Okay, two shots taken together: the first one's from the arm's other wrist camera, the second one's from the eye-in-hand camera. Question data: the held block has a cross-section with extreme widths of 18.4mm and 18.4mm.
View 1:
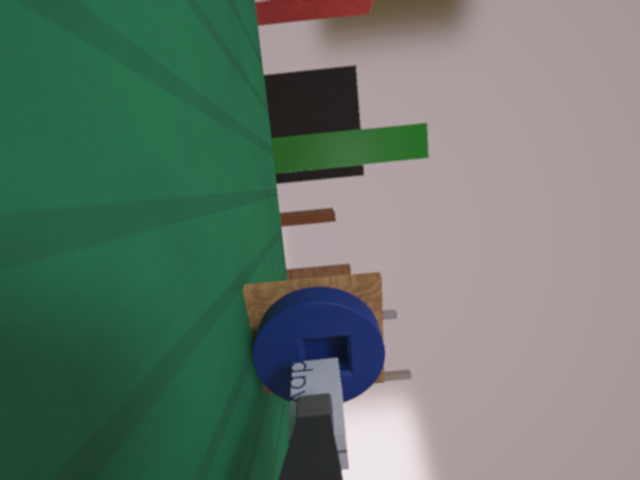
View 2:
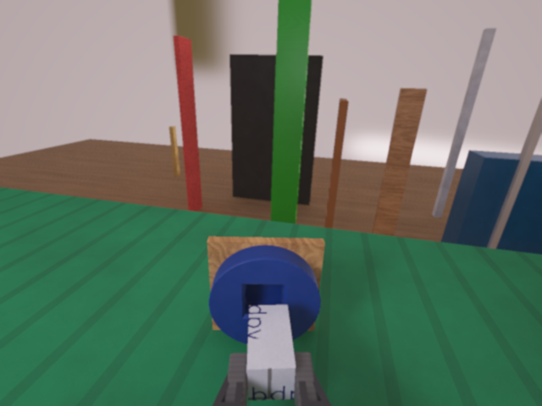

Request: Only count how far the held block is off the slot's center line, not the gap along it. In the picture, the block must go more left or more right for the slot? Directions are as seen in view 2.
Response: More left
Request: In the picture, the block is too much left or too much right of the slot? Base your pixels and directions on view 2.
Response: Too much right
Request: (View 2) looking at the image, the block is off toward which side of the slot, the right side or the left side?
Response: the right side
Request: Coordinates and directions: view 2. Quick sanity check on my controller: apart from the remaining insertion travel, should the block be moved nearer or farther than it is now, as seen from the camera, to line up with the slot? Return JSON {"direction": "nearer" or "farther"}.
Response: {"direction": "nearer"}
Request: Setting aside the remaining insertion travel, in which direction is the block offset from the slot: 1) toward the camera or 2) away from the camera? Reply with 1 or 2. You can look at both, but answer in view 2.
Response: 2
